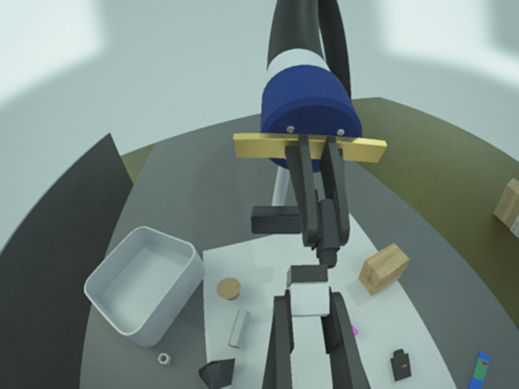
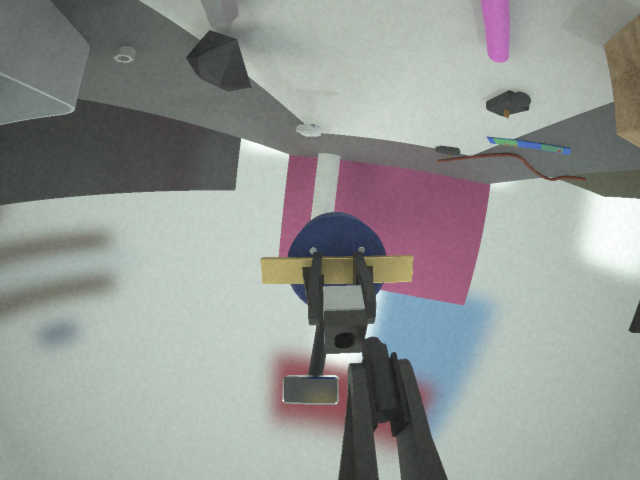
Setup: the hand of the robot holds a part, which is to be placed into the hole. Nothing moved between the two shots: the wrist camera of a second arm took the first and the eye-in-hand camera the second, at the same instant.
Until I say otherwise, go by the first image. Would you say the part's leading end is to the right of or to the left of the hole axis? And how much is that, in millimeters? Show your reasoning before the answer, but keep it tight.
Tip at (328, 267), hole at (305, 269)
Gap along the axis ≈ 0.2 mm
Pushed straight in, it lands at (328, 267)
Its miss has a component of 23.1 px to the right
Scale that way ≈ 1.98 px/mm
Offset = 23.1 / 1.98 = 11.7 mm
Final answer: 11.7 mm right

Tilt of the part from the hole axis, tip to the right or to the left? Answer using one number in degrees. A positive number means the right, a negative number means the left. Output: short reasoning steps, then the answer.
Tip at (328, 267)
30 mm back along its center line: (324, 213)
If it were straight, that would be at (323, 213)
The difference has a component of 1.0 px to the right
At about 1.78 px/mm, that's 1.0 / 1.78 = 0.6 mm
Its back end leans asin(0.6 / 30) = 1° that way, so its tip points to the left
Final answer: -1
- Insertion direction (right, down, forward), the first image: [-0.04, 0.86, -0.51]
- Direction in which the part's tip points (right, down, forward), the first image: [-0.06, 0.86, -0.51]
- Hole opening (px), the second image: (344, 340)
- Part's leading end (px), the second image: (370, 342)
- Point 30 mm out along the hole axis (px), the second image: (350, 406)
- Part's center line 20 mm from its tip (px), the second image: (378, 383)
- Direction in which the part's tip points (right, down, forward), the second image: [-0.02, -0.57, 0.82]
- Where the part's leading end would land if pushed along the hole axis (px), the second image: (370, 342)
